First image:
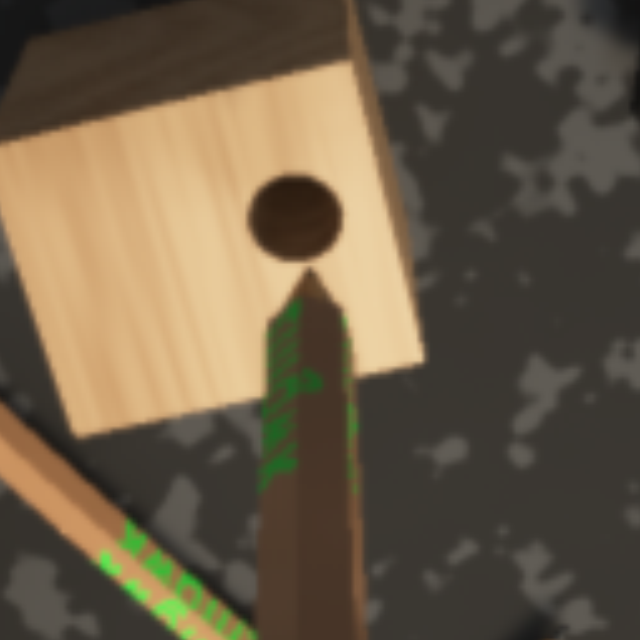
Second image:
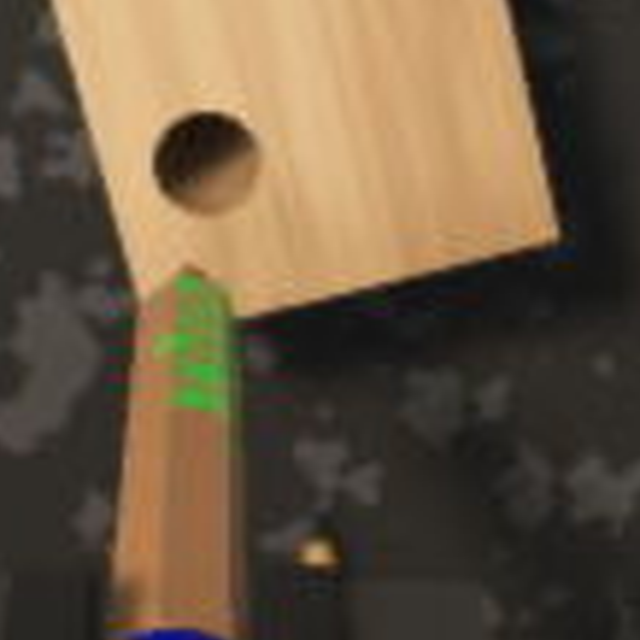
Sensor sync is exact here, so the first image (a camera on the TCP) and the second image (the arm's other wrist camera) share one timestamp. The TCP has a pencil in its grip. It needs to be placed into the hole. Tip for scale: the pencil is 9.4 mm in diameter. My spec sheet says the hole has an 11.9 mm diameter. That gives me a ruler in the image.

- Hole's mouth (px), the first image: (295, 218)
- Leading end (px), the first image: (309, 270)
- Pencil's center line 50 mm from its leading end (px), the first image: (310, 520)
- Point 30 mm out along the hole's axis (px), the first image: (293, 324)
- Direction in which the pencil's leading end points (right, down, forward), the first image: [0.00, -0.47, 0.88]
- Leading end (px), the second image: (190, 268)
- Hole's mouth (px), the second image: (207, 163)
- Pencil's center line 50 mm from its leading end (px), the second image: (184, 468)
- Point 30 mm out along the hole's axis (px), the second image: (207, 258)
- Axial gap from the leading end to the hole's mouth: 23.2 mm
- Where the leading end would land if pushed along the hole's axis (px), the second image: (191, 194)
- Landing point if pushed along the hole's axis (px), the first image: (309, 192)

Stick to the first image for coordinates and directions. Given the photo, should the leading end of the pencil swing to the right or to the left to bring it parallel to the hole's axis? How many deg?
0°

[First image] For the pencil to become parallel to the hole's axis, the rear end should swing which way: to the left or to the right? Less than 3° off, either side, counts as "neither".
neither

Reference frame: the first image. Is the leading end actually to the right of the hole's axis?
Yes

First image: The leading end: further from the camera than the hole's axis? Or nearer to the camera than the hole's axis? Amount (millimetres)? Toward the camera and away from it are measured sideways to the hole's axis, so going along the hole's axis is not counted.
Nearer, 3.4 mm

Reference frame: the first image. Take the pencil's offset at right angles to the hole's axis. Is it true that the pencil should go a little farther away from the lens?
Yes

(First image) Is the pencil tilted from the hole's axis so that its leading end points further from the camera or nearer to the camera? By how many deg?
Nearer, 2°

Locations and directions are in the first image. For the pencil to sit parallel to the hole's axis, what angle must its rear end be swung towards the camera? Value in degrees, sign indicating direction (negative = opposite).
2
